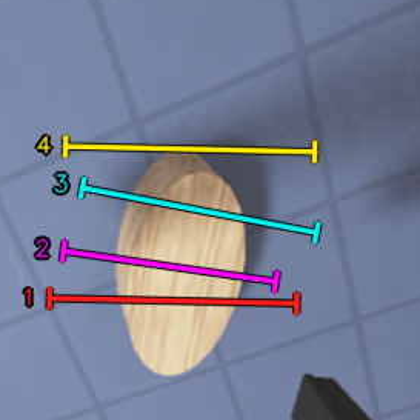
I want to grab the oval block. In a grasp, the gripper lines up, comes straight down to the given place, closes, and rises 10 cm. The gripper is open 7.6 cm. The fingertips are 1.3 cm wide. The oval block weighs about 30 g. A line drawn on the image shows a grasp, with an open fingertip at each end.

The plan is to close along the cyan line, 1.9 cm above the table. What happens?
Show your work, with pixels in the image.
Open fingertips: (82, 187) and (316, 232)
Way in: clear.
The fingers overlap it by 0.5 cm from their tips.
Width at the pads: 3.1 cm
Once gripped, the pads press on it about 15° from head-on.
Weight: about 30 g
Center of mass: (175, 266), 2.3 cm horizontally from the middle of where it's gripped
The pads can hold that.
Answer: It's held firmly, and lifts cleanly.
